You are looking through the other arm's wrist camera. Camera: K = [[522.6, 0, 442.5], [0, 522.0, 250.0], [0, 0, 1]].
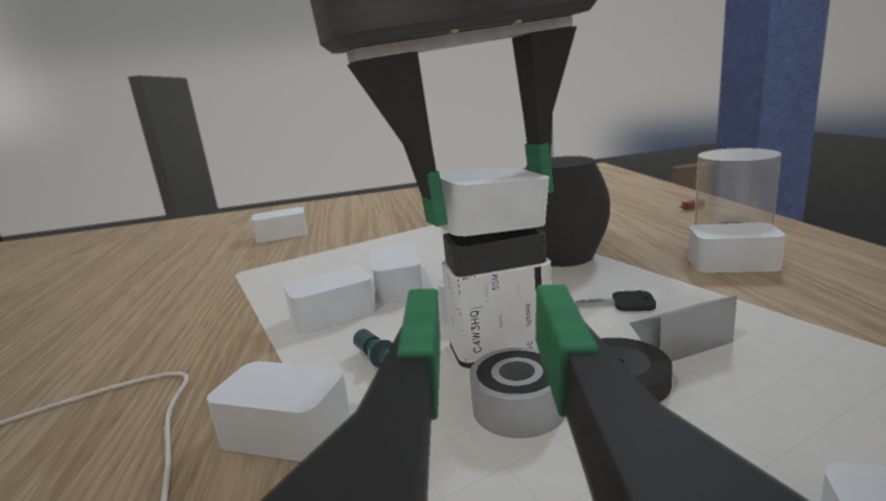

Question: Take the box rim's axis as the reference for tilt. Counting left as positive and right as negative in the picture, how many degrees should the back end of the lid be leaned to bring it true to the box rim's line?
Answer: 6.7°

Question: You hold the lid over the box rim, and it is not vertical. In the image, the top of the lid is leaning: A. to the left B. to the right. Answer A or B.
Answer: B

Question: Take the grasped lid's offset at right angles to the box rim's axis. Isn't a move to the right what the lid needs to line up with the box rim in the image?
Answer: Yes

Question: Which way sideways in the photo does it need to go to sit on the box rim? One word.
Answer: right
